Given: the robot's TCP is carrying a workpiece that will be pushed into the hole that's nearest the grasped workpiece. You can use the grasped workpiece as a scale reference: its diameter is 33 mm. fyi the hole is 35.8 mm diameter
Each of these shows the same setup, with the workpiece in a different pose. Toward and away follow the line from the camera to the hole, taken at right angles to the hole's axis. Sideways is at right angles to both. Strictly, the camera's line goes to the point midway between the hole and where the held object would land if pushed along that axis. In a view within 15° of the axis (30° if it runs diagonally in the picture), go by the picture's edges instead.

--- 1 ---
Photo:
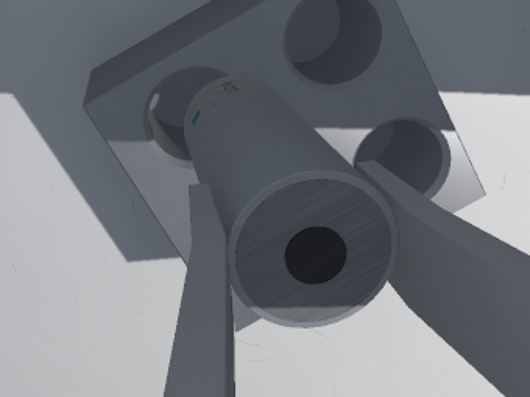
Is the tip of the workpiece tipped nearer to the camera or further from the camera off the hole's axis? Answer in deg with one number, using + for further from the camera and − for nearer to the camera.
0

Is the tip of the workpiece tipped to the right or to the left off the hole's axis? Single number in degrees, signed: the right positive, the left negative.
0

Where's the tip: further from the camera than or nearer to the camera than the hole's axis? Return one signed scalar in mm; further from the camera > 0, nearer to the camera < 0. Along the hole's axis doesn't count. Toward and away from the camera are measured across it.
-2

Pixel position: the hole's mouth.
(197, 118)

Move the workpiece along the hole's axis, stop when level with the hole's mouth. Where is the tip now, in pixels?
(220, 101)

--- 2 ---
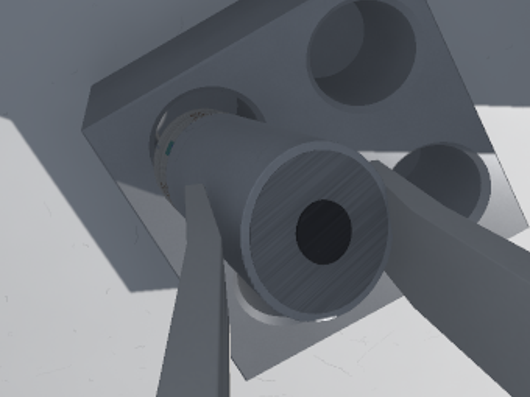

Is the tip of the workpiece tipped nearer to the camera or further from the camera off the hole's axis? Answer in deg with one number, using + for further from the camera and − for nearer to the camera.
9

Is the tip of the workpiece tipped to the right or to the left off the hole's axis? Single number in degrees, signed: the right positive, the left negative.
-16

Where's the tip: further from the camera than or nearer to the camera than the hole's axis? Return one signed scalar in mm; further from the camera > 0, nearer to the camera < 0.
2

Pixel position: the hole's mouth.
(209, 144)

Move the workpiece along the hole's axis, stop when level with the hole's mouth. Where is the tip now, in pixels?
(200, 153)

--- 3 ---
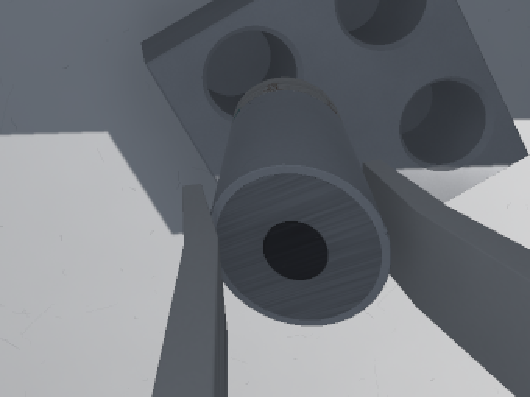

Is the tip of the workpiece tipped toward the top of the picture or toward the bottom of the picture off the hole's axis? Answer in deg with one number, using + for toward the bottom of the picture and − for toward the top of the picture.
-1

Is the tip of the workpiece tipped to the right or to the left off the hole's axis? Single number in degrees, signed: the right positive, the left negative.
18

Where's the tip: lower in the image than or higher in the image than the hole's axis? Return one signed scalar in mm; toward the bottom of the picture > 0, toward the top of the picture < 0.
8

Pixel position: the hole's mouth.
(253, 76)

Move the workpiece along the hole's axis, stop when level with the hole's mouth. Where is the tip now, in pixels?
(255, 96)
